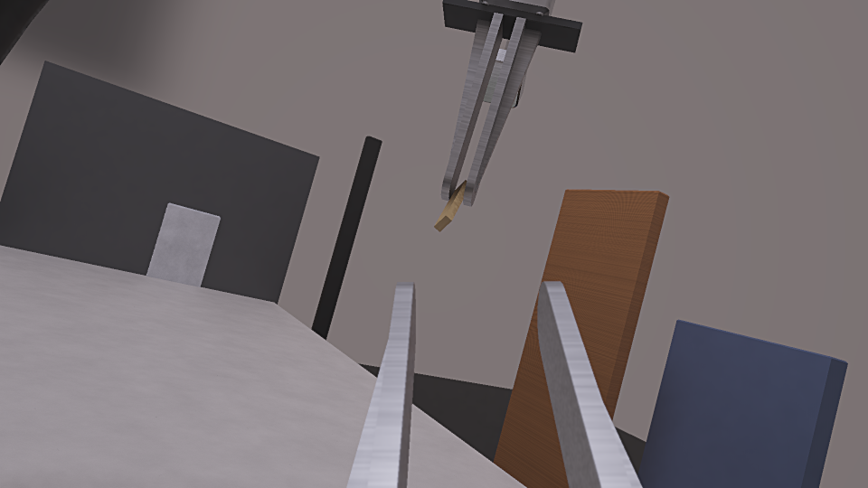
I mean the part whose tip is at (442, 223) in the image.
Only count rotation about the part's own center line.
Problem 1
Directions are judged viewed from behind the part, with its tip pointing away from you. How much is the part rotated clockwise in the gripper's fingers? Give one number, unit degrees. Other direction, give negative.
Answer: -32
